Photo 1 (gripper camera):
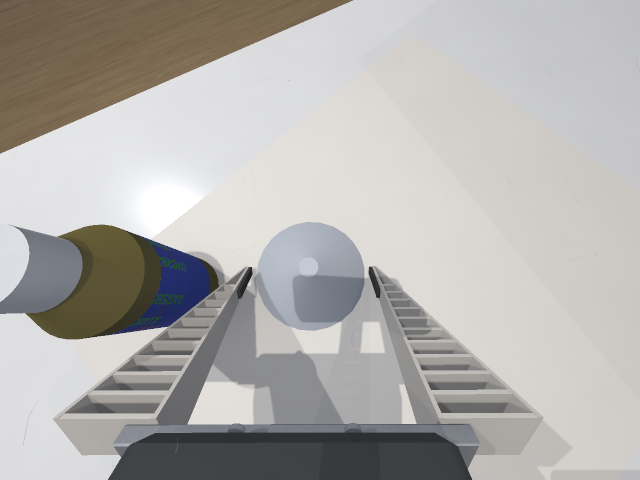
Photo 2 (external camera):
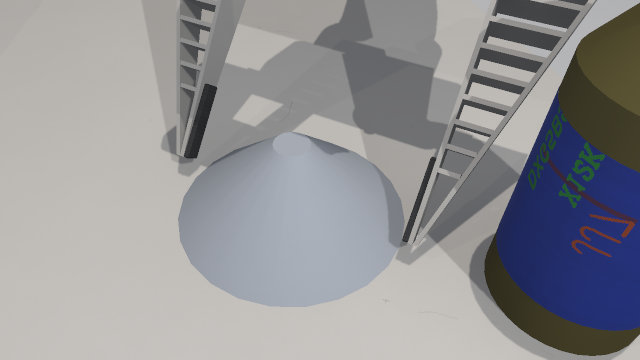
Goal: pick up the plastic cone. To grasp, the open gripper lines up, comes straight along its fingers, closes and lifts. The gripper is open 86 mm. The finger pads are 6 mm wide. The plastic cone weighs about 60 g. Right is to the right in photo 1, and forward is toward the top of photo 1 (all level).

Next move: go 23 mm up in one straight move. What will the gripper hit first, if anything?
Nothing
